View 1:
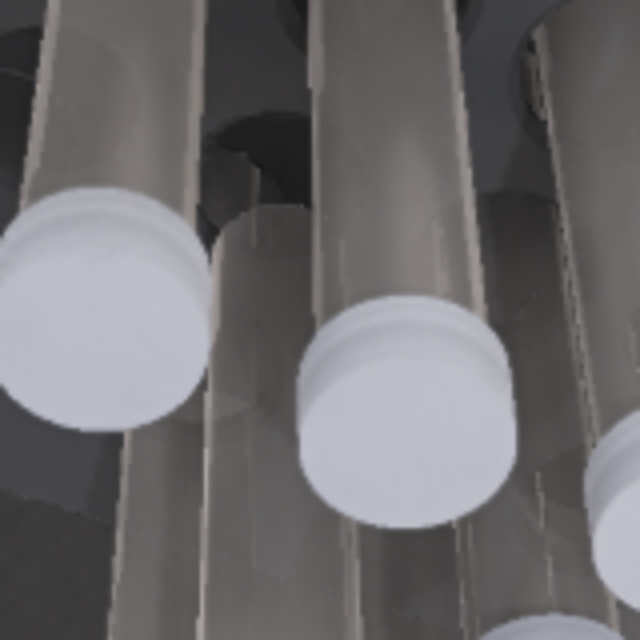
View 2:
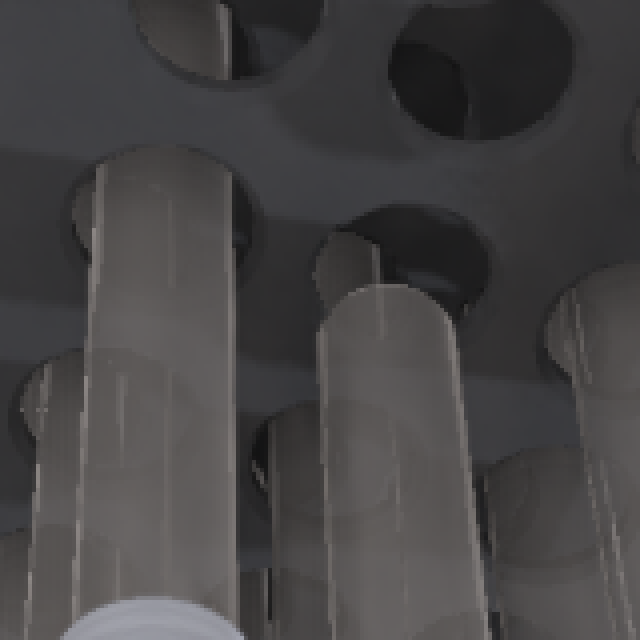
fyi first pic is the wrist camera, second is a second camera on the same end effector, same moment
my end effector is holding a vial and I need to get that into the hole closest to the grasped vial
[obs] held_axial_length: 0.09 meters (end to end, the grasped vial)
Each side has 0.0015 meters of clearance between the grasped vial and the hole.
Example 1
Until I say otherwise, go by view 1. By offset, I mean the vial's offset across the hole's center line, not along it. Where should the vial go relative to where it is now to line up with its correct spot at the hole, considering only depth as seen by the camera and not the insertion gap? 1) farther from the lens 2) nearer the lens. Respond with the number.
2

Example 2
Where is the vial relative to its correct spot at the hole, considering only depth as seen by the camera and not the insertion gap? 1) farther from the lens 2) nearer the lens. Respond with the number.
1

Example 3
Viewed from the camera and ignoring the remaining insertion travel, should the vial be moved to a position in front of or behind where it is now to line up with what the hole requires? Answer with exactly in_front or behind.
in_front
